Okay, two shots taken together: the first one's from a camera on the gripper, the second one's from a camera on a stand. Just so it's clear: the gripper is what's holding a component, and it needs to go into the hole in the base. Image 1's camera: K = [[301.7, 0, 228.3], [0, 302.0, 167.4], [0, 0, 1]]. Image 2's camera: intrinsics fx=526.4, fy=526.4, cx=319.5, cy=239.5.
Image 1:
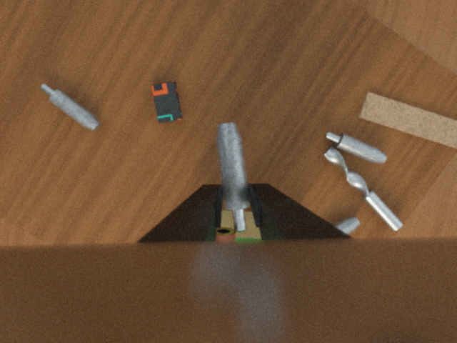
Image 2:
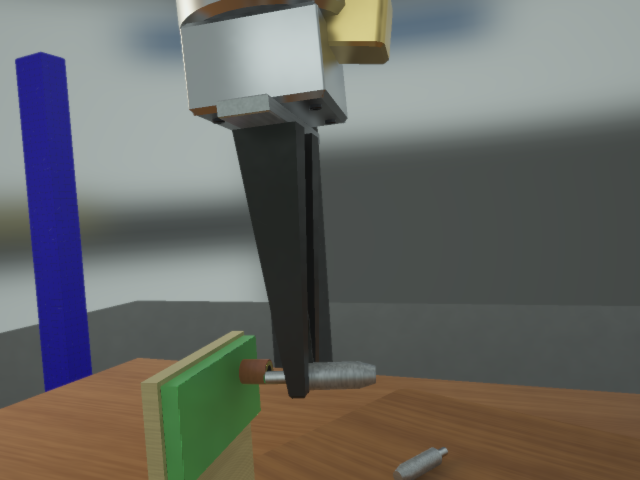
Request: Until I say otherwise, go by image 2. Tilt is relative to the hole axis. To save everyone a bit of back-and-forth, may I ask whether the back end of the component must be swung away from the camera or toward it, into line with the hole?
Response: Toward
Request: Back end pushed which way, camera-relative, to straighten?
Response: Toward the camera.
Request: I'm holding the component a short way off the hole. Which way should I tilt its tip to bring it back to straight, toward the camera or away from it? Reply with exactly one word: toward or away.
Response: away
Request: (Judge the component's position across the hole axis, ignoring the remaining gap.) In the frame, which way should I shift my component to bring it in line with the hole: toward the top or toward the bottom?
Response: top
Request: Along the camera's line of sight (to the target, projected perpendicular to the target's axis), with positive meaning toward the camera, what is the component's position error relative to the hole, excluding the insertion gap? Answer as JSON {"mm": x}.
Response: {"mm": 7.1}
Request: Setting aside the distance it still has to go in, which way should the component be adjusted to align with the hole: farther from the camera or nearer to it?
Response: Farther
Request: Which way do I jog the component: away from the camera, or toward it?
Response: away
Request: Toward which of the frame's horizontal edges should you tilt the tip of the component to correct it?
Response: Toward the top edge
